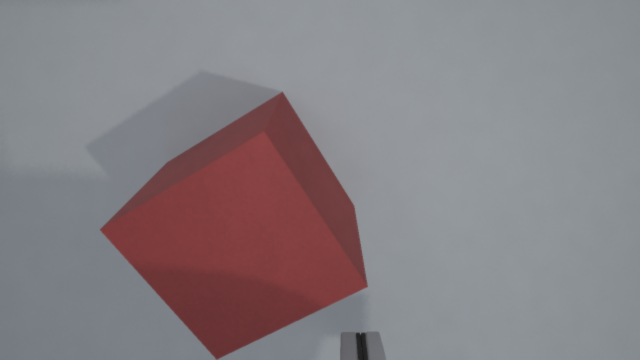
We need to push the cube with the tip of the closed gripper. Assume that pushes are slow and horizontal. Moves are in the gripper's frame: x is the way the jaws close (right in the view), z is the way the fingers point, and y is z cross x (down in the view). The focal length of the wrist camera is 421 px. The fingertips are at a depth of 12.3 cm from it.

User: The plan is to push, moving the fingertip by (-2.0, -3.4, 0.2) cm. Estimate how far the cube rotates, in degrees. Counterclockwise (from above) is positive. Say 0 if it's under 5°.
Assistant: 0
